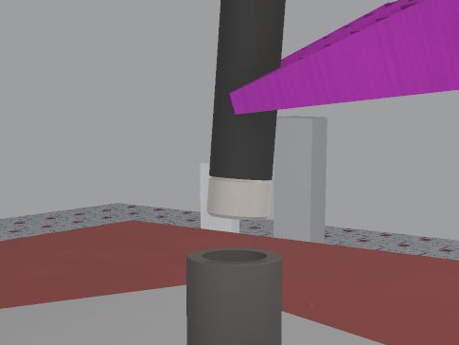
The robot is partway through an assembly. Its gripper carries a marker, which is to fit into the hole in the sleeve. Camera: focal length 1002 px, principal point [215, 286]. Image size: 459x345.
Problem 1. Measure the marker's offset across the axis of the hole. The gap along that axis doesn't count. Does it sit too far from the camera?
No.
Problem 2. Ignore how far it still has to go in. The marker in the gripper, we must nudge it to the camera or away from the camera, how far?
Away from the camera, 2.9 mm.
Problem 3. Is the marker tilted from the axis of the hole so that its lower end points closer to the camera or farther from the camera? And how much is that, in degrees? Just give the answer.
Closer, 3 deg
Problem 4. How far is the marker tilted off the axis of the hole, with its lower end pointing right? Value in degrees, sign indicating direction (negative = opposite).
-4
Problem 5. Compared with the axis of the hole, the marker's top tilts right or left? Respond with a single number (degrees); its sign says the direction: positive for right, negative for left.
+4
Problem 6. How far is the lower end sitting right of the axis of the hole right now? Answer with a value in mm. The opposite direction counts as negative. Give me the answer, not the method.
+0.9
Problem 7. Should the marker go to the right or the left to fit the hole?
It should go to the left.
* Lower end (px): [237, 217]
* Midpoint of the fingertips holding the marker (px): [227, 102]
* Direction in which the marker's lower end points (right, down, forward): [-0.07, 0.99, 0.16]
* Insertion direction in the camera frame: [0.00, 0.98, 0.21]
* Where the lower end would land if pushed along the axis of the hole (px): [237, 257]
